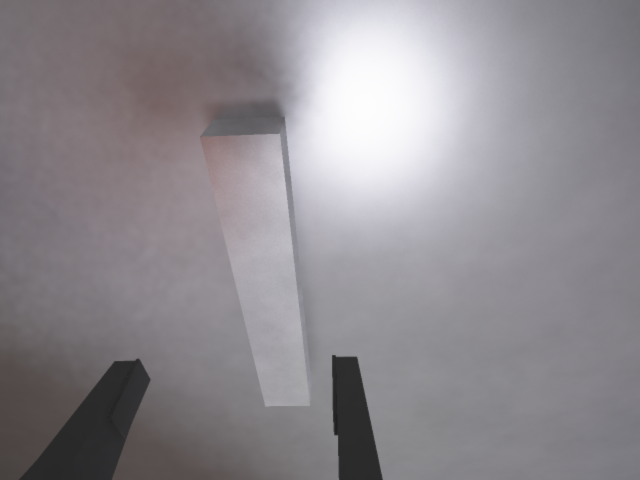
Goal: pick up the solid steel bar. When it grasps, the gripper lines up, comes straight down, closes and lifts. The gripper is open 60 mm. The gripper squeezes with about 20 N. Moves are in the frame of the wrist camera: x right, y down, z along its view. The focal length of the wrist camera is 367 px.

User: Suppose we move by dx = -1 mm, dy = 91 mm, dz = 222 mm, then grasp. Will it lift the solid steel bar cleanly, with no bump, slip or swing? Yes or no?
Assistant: No

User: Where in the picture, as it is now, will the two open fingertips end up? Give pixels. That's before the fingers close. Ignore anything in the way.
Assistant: (258, 382) and (322, 381)

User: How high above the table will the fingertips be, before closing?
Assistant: 3 mm

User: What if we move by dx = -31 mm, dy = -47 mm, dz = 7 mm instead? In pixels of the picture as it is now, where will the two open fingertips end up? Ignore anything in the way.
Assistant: (65, 225) and (239, 219)

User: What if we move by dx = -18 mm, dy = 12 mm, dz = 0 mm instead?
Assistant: (91, 404) and (276, 402)

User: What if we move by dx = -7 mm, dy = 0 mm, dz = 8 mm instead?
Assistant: (137, 360) and (311, 357)

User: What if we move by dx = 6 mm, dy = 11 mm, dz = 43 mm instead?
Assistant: (206, 360) and (343, 357)

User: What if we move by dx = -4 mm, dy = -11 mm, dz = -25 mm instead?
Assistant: (84, 361) and (320, 357)

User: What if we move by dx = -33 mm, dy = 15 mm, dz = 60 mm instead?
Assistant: (135, 356) and (258, 354)
